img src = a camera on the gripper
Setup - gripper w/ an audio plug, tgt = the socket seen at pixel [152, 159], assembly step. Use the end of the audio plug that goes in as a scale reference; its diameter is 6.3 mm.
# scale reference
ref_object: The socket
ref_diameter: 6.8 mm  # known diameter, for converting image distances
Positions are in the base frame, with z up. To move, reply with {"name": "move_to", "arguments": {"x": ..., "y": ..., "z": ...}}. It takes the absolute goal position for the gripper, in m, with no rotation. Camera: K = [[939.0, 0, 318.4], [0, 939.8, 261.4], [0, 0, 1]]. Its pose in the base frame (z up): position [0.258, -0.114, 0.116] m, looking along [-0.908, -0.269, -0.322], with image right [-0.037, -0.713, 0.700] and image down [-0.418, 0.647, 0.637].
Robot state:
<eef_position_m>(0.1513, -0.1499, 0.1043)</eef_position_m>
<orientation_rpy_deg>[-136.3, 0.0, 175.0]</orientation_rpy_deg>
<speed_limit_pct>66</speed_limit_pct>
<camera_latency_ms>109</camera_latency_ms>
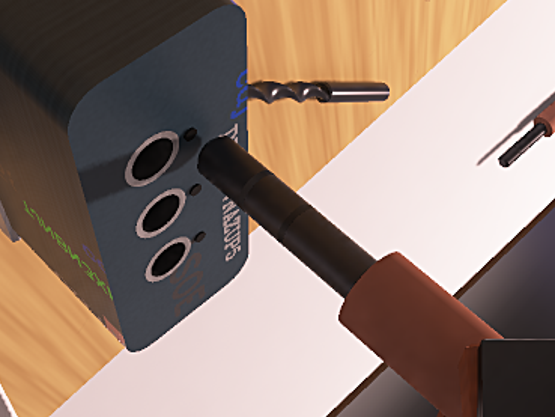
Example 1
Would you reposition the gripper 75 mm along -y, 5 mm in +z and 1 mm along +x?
{"name": "move_to", "arguments": {"x": 0.1523, "y": -0.2249, "z": 0.1093}}
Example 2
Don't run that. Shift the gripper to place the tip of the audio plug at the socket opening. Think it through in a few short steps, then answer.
Now at (0.1513, -0.1499, 0.1043)
Move by (0.0054, 0.0077, -0.0015)
x: 0.1513 + 0.0054 = 0.1567
y: -0.1499 + 0.0077 = -0.1422
z: 0.1043 - 0.0015 = 0.1028
Final answer: {"name": "move_to", "arguments": {"x": 0.1567, "y": -0.1422, "z": 0.1028}}
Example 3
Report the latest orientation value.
[-136.3, 0.0, 175.0]
